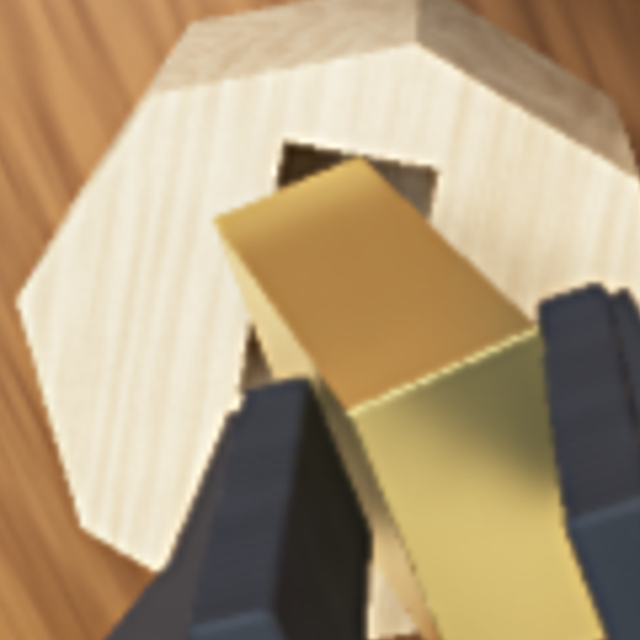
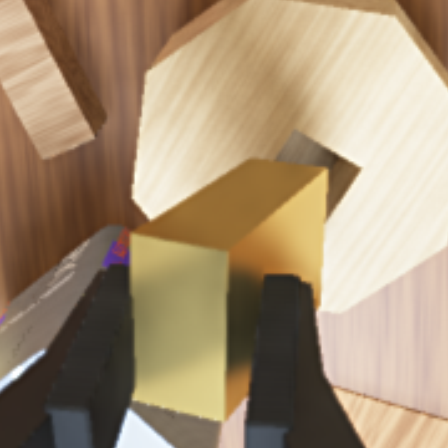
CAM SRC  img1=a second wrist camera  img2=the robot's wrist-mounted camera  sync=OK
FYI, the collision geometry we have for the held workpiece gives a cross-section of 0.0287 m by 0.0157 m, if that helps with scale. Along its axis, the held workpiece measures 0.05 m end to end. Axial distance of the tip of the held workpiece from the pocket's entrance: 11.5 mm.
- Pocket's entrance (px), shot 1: (336, 285)
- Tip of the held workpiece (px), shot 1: (334, 313)
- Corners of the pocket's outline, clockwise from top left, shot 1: (282, 139), (440, 168), (389, 423), (236, 396)
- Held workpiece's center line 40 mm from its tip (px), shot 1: (462, 473)
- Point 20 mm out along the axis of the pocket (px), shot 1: (326, 356)
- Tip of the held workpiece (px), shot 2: (286, 232)
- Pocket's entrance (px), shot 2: (291, 204)
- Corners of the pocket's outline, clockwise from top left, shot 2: (294, 128), (363, 168), (289, 276), (222, 239)
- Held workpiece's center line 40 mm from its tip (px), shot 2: (203, 307)
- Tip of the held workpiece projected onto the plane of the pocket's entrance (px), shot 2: (288, 209)
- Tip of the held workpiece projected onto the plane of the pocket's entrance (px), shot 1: (339, 274)
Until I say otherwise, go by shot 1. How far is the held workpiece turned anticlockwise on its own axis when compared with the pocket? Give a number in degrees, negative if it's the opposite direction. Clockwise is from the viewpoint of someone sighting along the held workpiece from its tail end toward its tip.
30
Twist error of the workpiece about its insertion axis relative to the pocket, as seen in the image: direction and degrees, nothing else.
counterclockwise 30°
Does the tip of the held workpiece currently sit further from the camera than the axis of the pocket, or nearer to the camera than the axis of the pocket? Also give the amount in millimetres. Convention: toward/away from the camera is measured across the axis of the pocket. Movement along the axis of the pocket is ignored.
Nearer, 1.2 mm
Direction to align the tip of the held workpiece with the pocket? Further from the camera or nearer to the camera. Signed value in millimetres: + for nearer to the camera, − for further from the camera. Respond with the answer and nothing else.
-1.2
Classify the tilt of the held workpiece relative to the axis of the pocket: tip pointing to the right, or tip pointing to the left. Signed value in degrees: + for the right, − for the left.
-17
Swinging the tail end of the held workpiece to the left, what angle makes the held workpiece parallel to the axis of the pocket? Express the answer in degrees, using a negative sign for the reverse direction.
17
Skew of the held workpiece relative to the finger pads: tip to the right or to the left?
Left
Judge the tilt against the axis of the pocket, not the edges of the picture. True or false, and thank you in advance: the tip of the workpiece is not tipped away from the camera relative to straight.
False
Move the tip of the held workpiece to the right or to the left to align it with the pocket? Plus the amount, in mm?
Left, 0.1 mm
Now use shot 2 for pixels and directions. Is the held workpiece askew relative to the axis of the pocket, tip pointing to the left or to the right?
Right
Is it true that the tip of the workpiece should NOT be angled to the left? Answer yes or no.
no
